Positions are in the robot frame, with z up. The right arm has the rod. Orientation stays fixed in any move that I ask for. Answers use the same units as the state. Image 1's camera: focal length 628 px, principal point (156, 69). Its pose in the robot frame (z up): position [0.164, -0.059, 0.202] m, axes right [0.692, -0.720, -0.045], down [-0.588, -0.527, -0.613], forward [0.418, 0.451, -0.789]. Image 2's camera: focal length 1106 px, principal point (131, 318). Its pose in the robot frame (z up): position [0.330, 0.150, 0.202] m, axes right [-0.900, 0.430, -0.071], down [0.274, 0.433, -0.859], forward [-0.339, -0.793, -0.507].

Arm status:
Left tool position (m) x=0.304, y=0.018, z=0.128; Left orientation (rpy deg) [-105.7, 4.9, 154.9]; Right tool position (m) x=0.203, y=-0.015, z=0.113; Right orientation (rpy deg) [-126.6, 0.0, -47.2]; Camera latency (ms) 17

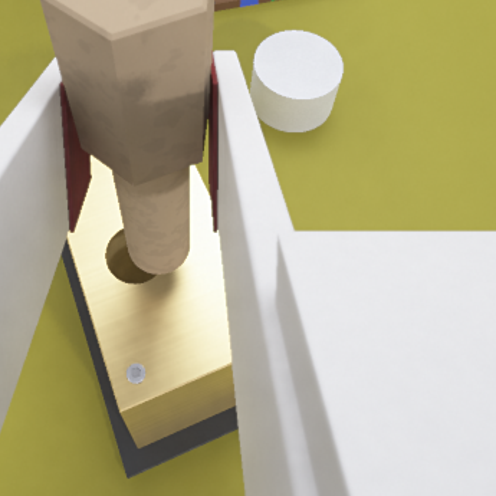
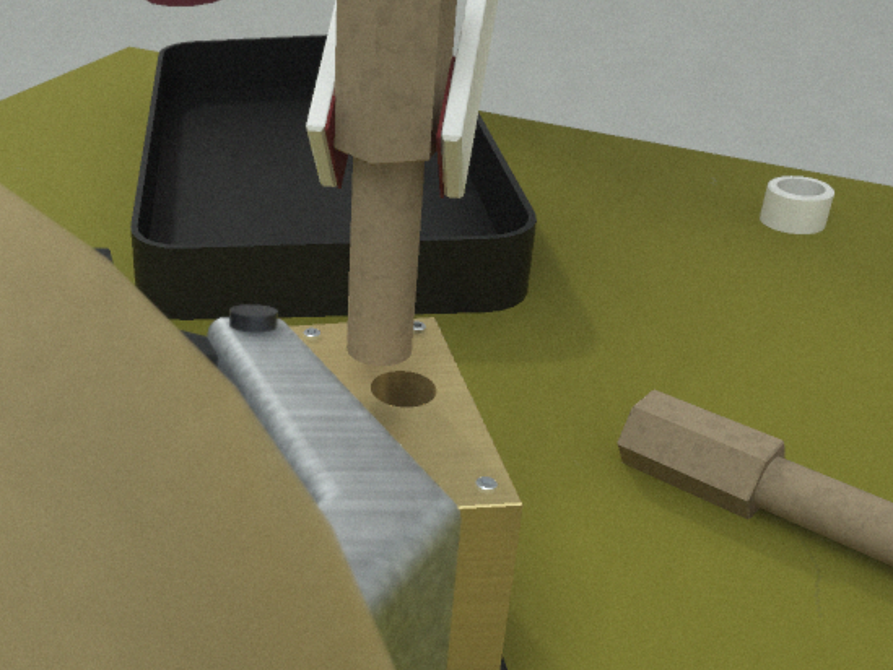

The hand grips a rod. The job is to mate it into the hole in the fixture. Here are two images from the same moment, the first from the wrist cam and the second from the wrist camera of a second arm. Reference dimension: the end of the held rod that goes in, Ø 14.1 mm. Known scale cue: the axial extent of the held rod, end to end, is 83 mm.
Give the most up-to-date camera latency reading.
17 ms
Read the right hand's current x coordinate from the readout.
0.203 m
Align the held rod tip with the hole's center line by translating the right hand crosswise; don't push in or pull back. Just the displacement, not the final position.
x=-0.003, y=0.005, z=0.000
